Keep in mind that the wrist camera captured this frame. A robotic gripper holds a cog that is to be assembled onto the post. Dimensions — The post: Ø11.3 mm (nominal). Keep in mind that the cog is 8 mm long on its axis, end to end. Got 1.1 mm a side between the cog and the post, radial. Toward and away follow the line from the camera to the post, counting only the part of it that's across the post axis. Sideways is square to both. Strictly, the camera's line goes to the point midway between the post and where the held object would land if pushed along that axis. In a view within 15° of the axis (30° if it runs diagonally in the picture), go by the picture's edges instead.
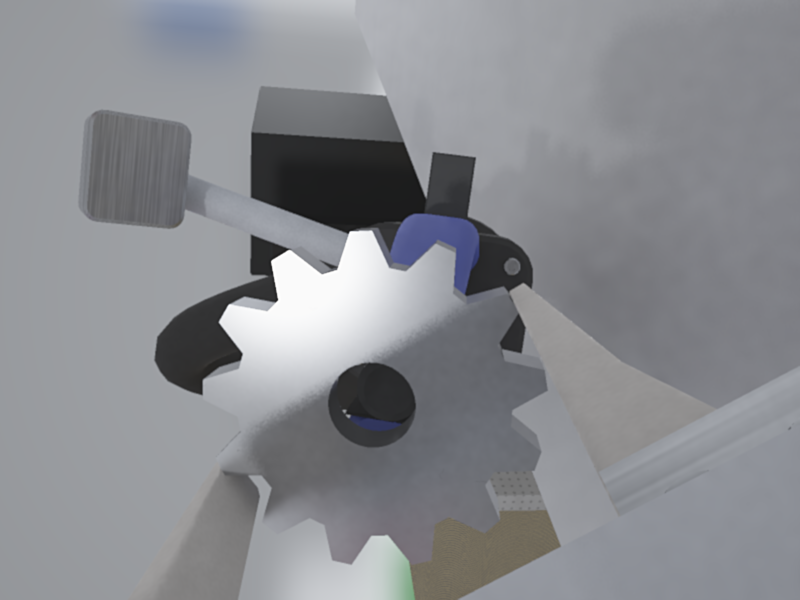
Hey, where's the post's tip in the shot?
(388, 390)
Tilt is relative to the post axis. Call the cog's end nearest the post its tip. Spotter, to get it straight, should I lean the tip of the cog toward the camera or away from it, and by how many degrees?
Away from the camera, 2°
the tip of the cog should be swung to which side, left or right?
right
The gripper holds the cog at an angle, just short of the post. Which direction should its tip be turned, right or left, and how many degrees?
Right, 3 degrees
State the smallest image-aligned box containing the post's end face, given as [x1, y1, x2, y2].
[363, 365, 413, 415]
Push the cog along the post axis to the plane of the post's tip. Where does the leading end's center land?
(379, 388)
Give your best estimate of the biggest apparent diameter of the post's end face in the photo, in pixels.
50 px
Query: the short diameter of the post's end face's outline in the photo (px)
49 px
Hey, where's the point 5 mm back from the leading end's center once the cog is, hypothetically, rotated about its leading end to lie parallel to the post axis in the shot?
(373, 398)
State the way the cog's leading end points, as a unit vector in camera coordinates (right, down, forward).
[0.09, -0.15, 0.98]
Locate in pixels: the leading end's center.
(377, 391)
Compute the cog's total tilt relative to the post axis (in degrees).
3°
